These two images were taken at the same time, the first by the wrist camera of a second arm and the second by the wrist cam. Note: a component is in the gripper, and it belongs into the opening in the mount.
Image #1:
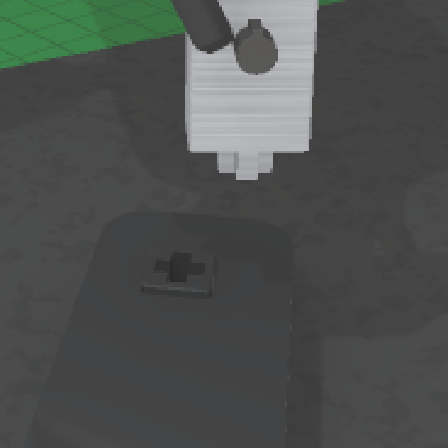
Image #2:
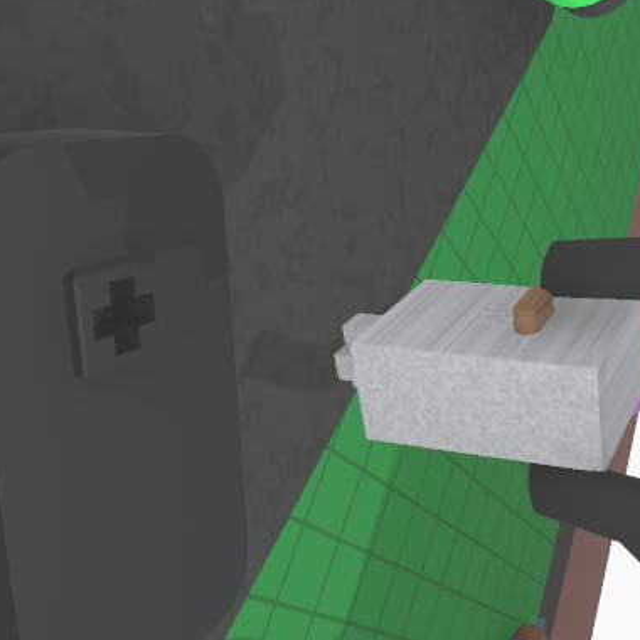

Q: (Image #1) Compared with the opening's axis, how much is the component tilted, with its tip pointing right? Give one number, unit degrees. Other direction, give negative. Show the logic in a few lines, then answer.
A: Tip at x=244, y=168
30 mm back along its center line: x=248, y=26
If it were straight, that would be at x=247, y=28
The difference has a component of 1.7 px right
At about 5.36 px/mm, that's 1.7 / 5.36 = 0.3 mm
Its tail end leans asin(0.3 / 30) = 1° that way, so its tip points left
Answer: -1
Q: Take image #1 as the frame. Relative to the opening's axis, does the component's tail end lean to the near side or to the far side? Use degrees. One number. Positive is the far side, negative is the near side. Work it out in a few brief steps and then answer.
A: If it were straight, the component would be seen about 60° from end-on
It's seen about 62° from end-on
Its tail end leans 62 - 60 = 2° to the far side, so its tip points to the near side
Answer: 2
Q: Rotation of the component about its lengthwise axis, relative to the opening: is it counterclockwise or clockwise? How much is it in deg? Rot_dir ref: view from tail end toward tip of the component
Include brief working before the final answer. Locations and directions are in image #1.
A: Across its tip, its midline runs from x=218, y=168 to x=269, y=168
Matched to the opening, that would run from x=218, y=166 to x=269, y=170
So it's rolled about 10° counterclockwise
Answer: Counterclockwise, 10°
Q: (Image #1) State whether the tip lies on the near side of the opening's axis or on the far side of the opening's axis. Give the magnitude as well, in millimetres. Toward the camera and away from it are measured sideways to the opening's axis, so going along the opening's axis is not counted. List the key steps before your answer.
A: Image #1: tip at x=244, y=168, opening at x=179, y=267
Image #2: tip at x=354, y=350, opening at x=125, y=315
Let g be the gap along the axis, d the offset away from image #1's camera, and s the offset to the right in image #1
s ≈ 13.1 mm
In image #1 it looks 19.3 mm out along the axis: 0.82 g + 0.58 d - 0.02 s = 19.3
In image #2 it looks 0.2 mm across the axis (down is positive): -0.89 d - 0.46 s = 0.2
Solving: g = 28.8 mm, d = -7.0 mm
Answer: Near side, 7.0 mm
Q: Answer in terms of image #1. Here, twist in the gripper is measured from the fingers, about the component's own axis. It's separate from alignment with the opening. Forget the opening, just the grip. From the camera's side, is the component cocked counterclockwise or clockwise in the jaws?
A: counterclockwise
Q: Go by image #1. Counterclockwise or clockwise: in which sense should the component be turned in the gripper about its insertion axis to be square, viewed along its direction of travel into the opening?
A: Clockwise
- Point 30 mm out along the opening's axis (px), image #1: x=179, y=144
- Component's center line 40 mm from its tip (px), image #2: x=611, y=378
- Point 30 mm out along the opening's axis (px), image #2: x=302, y=341
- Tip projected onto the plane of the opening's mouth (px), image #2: x=197, y=327
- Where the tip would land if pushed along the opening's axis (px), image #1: x=241, y=289
